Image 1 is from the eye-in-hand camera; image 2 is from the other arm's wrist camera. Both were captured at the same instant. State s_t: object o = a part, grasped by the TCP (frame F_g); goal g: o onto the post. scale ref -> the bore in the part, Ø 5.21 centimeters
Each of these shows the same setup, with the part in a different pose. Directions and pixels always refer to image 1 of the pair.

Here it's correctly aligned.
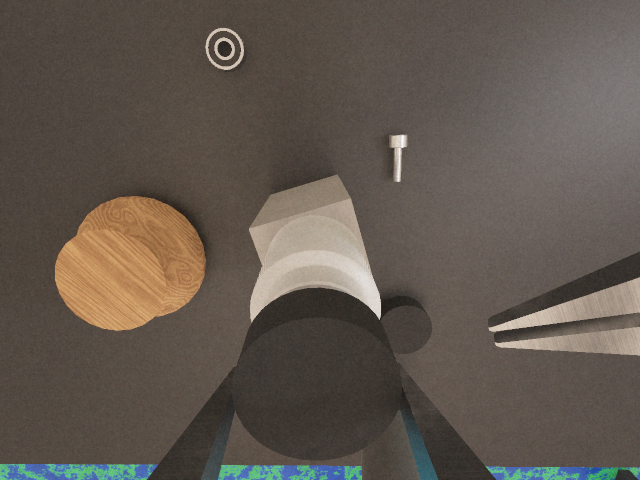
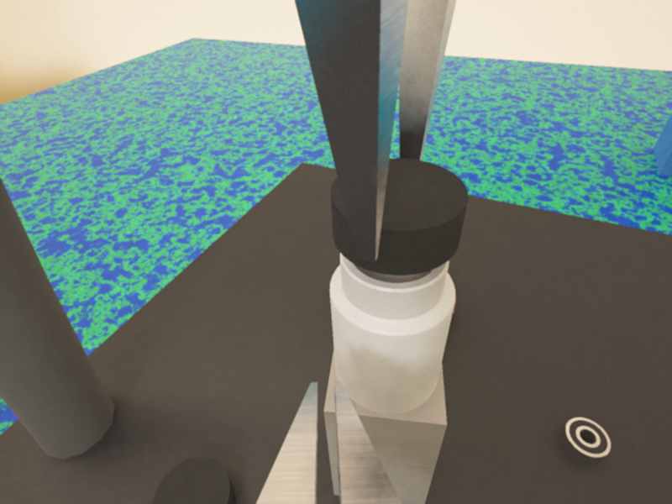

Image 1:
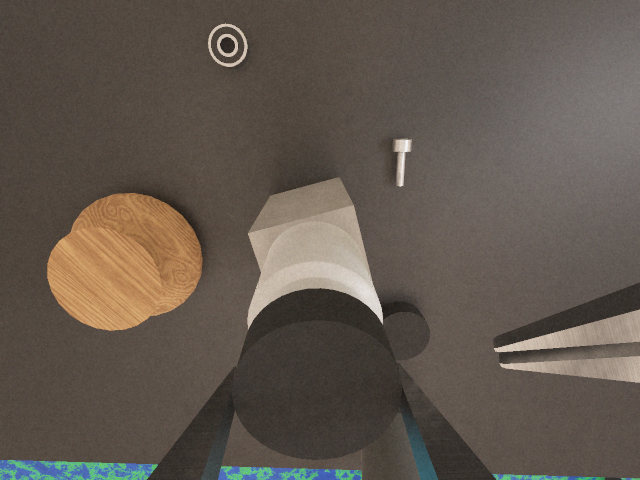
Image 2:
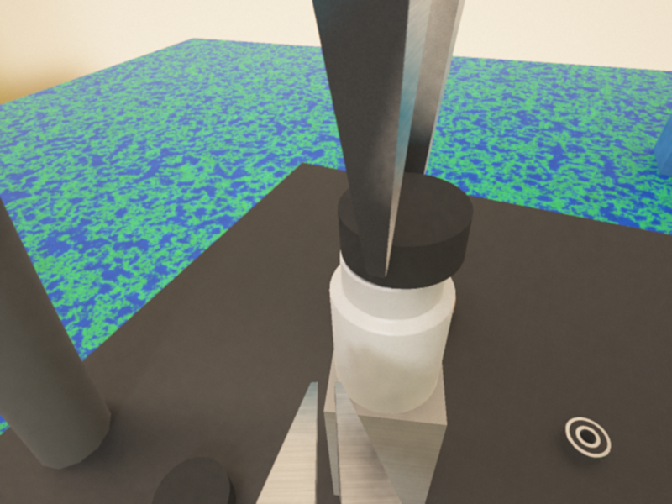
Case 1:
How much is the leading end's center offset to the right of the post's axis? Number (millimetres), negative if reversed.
+0.3

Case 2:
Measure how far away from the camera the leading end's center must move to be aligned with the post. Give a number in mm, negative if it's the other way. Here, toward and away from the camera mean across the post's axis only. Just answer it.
+3.4

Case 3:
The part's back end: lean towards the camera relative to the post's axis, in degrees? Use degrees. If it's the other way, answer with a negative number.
-1

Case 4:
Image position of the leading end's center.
[316, 353]

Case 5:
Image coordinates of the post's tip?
[315, 354]

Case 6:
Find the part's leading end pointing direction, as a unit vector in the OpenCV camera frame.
[-0.02, -0.32, 0.95]
